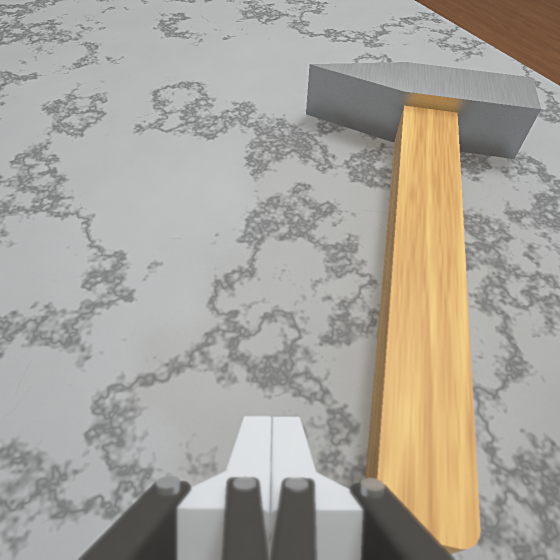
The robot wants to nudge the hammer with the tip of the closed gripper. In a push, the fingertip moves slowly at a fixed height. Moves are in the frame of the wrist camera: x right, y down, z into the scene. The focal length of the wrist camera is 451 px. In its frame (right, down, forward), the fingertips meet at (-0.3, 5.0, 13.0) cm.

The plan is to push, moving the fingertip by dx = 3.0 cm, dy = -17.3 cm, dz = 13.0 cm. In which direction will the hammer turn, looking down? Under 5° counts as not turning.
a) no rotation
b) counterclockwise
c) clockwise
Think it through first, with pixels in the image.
The push goes from (271, 451) to (327, 67).
In the image, it goes mostly up.
The center of mass is at (433, 119).
The push's line passes left of the center of mass.
Pushing up, left of the center of mass, turns it clockwise.
Answer: c

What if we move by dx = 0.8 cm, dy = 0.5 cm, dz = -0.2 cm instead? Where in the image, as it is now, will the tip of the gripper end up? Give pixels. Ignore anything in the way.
(300, 472)

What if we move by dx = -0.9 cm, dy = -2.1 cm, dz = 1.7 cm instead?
(245, 366)

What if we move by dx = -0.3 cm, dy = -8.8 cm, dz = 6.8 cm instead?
(267, 193)
